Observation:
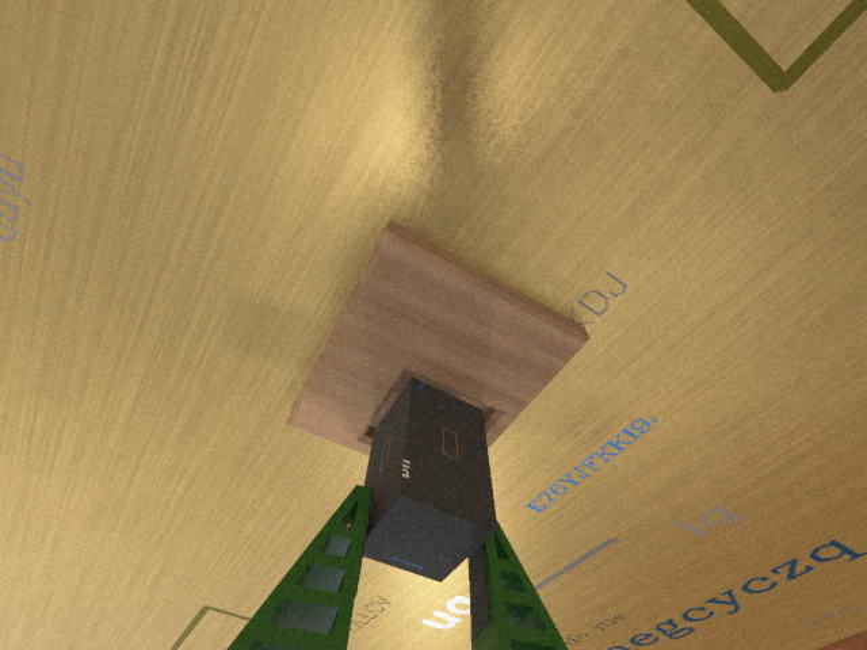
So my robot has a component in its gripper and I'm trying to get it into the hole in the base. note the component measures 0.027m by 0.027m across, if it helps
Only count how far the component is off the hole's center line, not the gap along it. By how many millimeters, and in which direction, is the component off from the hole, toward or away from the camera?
4.2 mm toward the camera

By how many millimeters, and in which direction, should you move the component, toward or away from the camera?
4.2 mm away from the camera

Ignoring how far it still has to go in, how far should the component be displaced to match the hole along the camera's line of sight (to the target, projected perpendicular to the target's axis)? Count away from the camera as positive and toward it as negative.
+4.2 mm

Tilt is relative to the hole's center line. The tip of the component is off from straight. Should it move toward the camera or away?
toward

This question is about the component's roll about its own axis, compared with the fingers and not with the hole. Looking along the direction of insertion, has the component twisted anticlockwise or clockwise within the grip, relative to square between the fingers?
clockwise

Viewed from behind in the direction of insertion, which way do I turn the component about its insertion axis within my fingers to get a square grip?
Anticlockwise

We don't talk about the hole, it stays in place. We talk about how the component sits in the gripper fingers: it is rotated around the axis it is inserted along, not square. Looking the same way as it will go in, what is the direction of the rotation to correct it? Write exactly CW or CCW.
CCW
